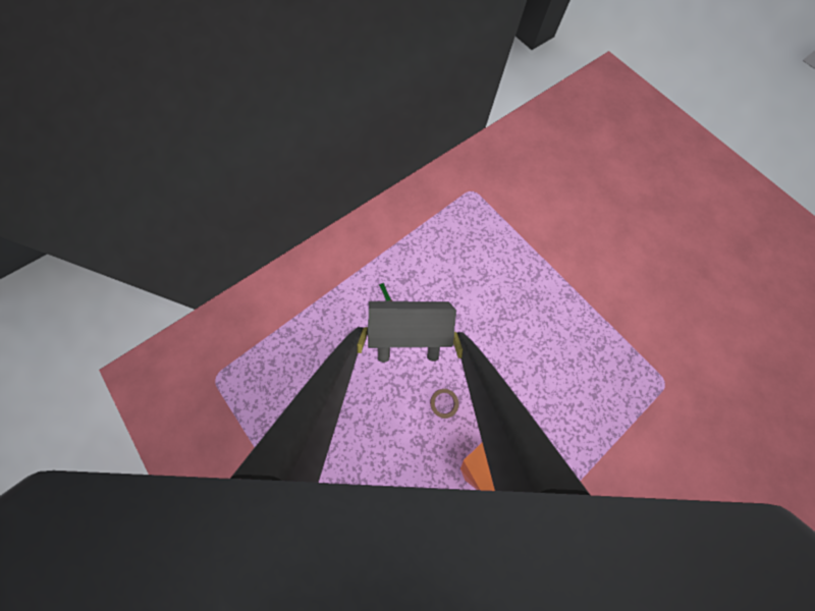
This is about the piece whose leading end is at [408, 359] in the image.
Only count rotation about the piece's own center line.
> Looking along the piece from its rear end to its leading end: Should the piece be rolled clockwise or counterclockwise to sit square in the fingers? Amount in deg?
clockwise, 8°
